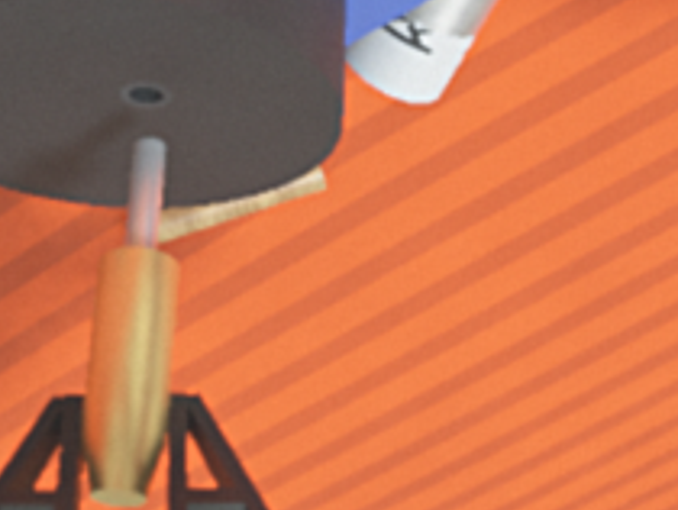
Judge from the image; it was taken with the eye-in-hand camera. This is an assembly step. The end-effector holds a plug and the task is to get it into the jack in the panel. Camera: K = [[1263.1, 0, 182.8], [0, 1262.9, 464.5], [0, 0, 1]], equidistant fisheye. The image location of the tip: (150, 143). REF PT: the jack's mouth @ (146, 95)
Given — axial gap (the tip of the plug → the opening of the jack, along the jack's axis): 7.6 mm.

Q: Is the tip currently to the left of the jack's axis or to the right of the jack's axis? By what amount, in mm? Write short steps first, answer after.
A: Tip at (150, 143), jack at (146, 95)
Gap along the axis ≈ 7.6 mm
Pushed straight in, it lands at (154, 91)
Its miss has a component of 8.2 px to the right
Scale that way ≈ 7.74 px/mm
Offset = 8.2 / 7.74 = 1.1 mm
Answer: 1.1 mm right
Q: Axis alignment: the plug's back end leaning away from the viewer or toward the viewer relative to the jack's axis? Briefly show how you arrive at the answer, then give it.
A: If it were straight, the plug would be seen about 64° from end-on
It's seen about 56° from end-on
Its back end leans 64 - 56 = 8° toward the viewer, so its tip points away from the viewer
Answer: toward
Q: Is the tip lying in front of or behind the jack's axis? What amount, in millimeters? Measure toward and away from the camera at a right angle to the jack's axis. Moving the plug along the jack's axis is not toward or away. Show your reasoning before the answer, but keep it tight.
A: Tip at (150, 143), jack at (146, 95)
Gap along the axis ≈ 7.6 mm
Pushed straight in, it lands at (154, 91)
Its miss has a component of 4.7 px toward the viewer
Scale that way ≈ 3.62 px/mm
Offset = 4.7 / 3.62 = 1.3 mm
Answer: 1.3 mm in front
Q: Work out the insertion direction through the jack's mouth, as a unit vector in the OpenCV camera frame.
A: [0.07, -0.98, 0.20]
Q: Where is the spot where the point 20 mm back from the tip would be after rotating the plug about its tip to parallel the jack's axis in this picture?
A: (137, 290)
